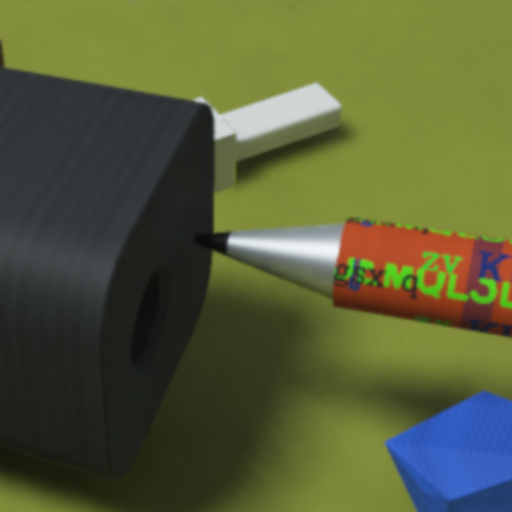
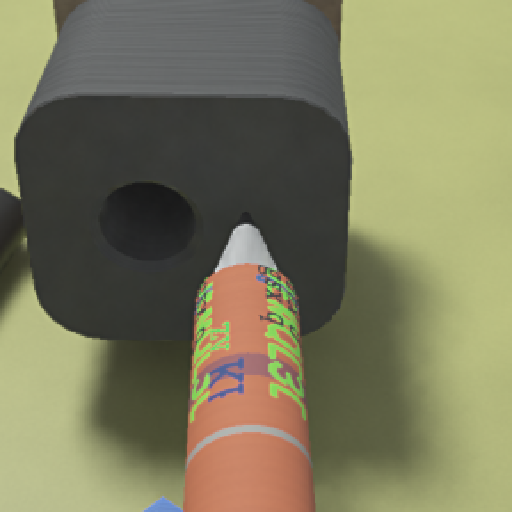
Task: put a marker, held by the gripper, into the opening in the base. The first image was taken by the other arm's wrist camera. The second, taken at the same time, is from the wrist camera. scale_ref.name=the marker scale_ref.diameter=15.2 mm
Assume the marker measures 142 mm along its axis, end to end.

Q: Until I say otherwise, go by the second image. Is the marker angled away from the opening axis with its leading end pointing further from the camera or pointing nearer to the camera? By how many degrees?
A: 3° further
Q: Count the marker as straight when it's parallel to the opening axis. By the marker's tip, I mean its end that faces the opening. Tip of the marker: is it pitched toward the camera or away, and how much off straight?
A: Away, 3°
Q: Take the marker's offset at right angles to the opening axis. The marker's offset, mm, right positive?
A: 17 mm
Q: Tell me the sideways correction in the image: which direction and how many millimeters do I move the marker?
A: Left, 17 mm
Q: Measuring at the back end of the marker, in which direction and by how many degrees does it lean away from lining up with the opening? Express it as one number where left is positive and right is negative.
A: -2°
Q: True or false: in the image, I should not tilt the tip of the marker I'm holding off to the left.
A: True
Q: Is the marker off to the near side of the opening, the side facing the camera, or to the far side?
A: near
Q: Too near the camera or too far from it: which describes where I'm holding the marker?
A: Too near the camera.
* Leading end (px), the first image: (195, 238)
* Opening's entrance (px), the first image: (151, 319)
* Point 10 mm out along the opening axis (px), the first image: (209, 334)
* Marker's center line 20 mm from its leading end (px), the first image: (311, 257)
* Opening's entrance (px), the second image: (146, 227)
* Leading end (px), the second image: (245, 215)
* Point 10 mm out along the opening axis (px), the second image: (139, 262)
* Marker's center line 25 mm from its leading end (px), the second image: (246, 305)
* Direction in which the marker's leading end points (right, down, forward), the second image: [-0.06, -0.49, 0.87]
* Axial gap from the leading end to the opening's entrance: 2 mm
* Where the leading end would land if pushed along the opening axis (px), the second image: (246, 209)
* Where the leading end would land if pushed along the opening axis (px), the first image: (184, 236)
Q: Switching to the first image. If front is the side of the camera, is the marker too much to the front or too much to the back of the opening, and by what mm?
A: Too much to the back, 9 mm.
